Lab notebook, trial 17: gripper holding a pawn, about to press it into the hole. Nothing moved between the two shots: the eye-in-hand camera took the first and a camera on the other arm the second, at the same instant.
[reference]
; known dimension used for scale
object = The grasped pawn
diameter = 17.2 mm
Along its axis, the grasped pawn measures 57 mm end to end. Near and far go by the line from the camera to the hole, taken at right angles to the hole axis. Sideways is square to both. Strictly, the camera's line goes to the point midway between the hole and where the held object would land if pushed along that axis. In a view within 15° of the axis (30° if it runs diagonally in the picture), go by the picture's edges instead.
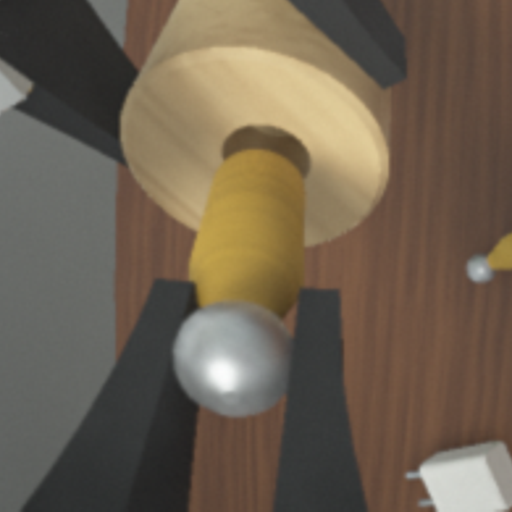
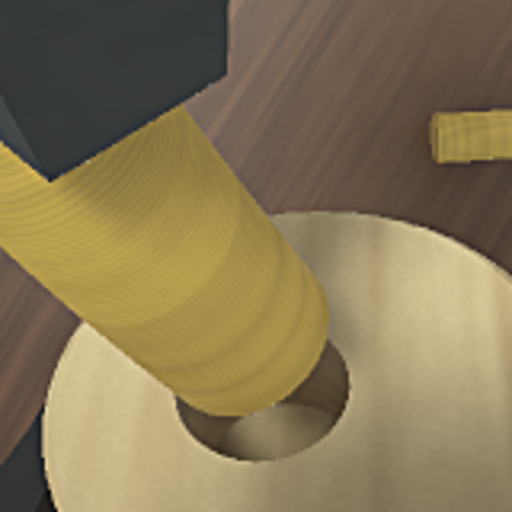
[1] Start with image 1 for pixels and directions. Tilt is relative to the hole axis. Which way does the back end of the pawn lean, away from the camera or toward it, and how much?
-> Toward the camera, 18.9 degrees.
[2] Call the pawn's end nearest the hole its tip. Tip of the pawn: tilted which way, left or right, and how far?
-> 2.2° to the left
